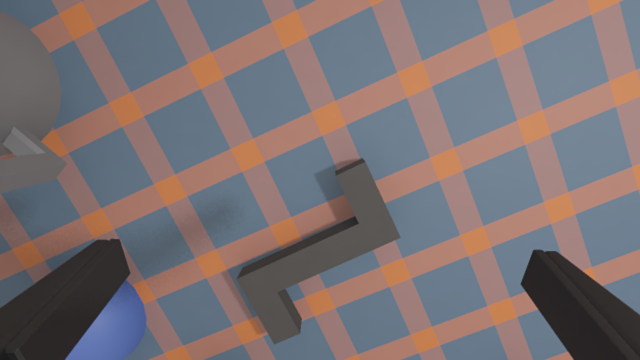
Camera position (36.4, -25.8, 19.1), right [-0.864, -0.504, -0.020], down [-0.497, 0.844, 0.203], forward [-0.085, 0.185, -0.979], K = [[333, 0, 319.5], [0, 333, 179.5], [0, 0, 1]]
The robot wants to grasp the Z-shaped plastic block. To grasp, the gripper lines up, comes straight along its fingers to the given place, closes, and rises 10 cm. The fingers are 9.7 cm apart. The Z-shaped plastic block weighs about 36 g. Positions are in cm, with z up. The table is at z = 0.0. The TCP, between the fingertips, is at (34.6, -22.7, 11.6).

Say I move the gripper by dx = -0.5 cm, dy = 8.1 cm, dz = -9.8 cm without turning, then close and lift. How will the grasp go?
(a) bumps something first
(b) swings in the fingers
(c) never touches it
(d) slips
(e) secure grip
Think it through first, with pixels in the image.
Open fingertips: (179, 300) and (346, 305)
Their height above the table: 1.8 cm
Way in: clear.
Between the pads: nothing. They close 0.2 cm short of it.
Answer: c
